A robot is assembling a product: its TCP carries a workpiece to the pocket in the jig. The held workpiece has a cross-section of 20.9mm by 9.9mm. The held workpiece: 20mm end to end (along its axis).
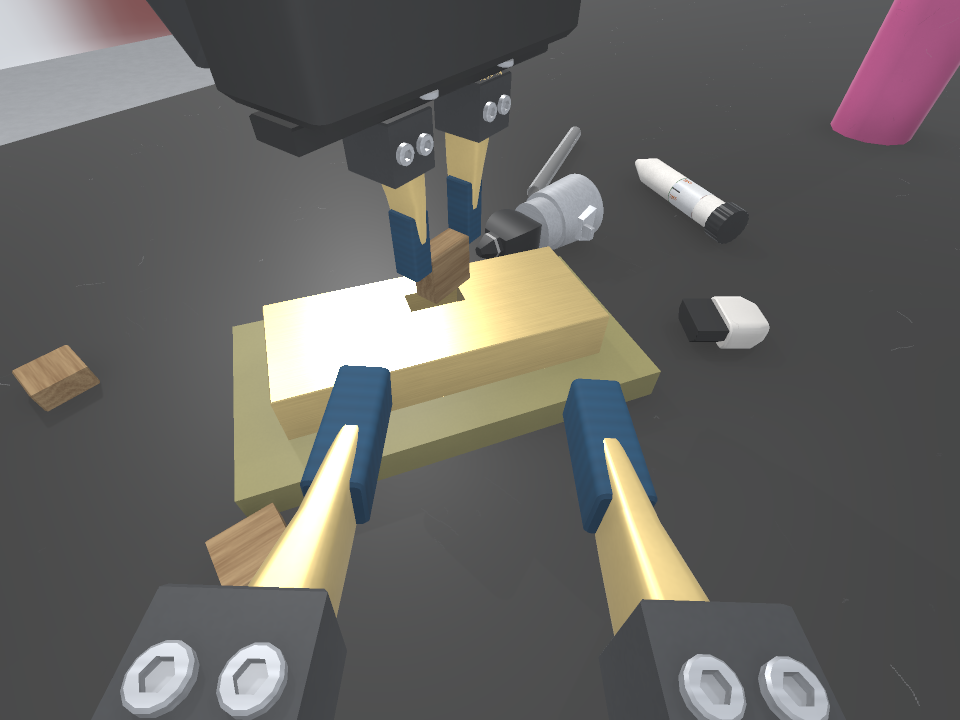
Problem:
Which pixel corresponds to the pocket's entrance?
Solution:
[434, 297]

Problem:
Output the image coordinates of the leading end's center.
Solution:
[444, 287]

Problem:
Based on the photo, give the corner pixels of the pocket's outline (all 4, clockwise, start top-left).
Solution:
[404, 295], [456, 284], [465, 299], [411, 312]

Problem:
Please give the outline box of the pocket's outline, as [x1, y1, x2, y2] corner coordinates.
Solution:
[404, 284, 465, 312]

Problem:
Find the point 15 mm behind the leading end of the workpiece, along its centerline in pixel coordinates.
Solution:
[441, 255]

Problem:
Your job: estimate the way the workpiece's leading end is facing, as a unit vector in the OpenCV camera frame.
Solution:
[0.00, 0.69, 0.73]

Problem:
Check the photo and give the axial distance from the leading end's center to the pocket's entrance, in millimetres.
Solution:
1.2 mm

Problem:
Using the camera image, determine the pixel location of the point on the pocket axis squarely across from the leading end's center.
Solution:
[434, 295]

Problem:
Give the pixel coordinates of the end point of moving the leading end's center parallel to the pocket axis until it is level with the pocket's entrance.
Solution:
[444, 289]

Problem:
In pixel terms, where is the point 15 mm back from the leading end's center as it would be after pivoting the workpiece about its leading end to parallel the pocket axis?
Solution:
[442, 255]

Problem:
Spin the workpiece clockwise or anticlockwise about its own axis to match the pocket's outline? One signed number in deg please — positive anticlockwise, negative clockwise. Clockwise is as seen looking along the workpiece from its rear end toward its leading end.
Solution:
-32.1

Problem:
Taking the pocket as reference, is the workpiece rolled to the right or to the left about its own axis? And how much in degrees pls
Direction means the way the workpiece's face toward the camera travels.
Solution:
Right, 32.1°

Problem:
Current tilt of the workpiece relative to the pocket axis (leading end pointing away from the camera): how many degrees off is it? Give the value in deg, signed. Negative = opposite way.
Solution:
0.3

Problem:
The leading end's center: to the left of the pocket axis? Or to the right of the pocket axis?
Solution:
Right

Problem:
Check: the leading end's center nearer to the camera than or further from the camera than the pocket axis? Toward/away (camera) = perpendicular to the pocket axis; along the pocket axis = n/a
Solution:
Further

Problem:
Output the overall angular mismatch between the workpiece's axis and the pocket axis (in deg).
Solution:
0.8°
